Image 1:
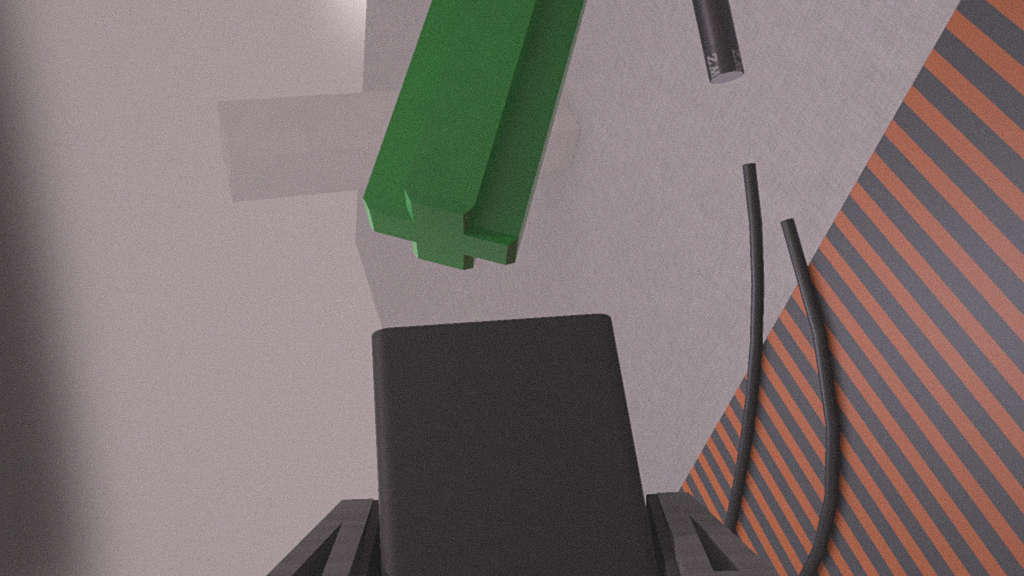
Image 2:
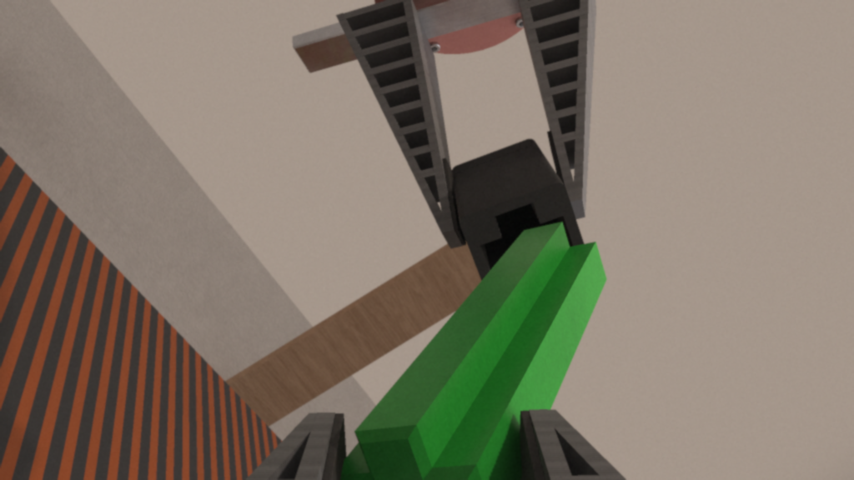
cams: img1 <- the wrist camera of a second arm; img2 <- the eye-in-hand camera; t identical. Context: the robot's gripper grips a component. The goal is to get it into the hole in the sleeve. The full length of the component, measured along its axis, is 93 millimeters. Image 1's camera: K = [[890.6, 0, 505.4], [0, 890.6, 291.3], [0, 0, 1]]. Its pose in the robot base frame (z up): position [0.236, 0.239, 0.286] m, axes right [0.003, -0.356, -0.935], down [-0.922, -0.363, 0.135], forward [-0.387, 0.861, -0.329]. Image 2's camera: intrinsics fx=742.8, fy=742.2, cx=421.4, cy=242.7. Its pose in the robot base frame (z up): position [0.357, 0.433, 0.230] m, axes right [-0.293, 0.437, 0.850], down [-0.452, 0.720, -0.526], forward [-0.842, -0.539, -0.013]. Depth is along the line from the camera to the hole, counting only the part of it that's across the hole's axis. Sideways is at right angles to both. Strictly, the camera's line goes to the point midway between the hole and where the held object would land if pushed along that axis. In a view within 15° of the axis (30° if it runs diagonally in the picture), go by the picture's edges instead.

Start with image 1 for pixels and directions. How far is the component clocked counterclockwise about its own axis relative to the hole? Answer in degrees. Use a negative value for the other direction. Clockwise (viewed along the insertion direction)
-1
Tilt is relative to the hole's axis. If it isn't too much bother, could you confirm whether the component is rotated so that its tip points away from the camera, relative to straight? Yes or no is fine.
Yes
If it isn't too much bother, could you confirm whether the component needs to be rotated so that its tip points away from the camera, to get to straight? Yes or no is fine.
No
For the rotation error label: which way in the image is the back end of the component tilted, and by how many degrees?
Right, 21°
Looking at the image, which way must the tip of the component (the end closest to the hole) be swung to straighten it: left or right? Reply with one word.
right
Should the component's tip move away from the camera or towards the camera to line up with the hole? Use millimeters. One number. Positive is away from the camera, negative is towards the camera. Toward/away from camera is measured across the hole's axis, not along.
+1.3
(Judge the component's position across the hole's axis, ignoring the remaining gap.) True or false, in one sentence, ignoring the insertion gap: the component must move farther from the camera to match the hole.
True, it must move farther from the camera.
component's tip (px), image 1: (439, 238)
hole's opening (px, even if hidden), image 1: (487, 368)
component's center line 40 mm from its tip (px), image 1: (508, 14)
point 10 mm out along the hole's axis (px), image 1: (480, 302)
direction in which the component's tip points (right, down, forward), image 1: [-0.25, 0.91, -0.34]
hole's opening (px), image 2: (527, 248)
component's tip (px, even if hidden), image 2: (557, 267)
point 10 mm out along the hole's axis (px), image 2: (532, 262)
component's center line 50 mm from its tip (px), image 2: (499, 360)
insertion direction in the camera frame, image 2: [0.00, -0.35, 0.94]
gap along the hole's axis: 20.2 mm
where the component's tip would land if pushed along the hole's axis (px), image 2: (544, 239)
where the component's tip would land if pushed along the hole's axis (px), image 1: (450, 368)
